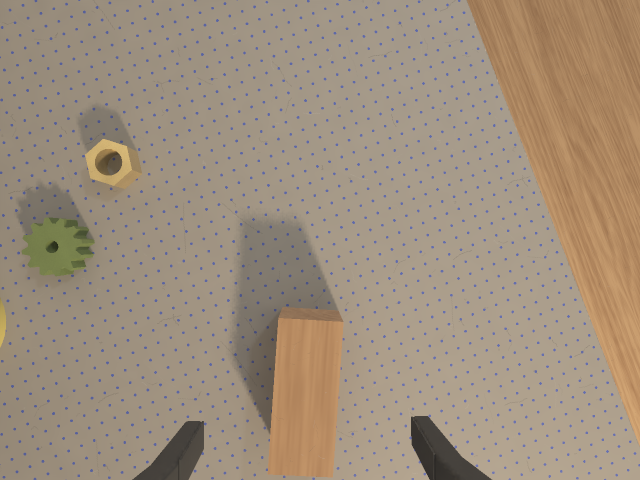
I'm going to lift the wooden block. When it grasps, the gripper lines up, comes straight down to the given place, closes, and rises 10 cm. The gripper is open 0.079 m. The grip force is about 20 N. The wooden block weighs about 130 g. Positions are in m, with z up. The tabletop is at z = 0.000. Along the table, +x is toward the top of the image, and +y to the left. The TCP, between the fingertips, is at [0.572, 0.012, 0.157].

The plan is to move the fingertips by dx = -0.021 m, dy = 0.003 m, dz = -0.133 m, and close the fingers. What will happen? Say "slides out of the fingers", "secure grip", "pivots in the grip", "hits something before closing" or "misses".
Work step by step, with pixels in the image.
Open fingertips: [252, 365] and [355, 363]
Their height above the table: 0.023 m
Way in: clear.
The fingers overlap it by 0.018 m from their tips.
Width at the pads: 0.046 m
Once gripped, the pads press on it head-on.
Weight: about 130 g
Center of mass: [305, 385], 0.018 m horizontally from the middle of where it's gripped
The pads can hold that.
Answer: secure grip
